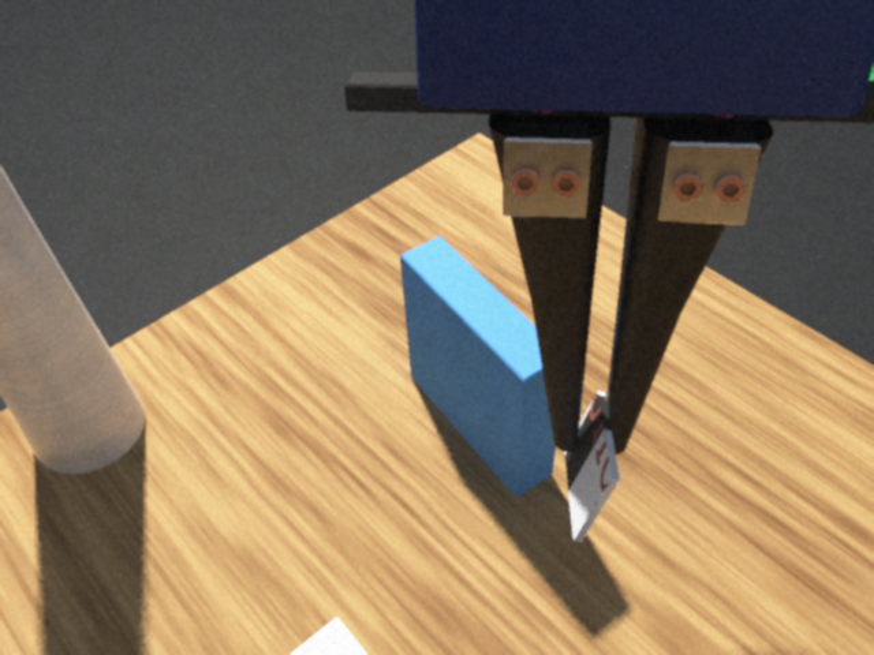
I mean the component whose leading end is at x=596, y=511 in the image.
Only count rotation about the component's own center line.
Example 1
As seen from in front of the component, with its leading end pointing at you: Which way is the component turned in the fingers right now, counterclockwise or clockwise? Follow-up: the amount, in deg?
18° clockwise
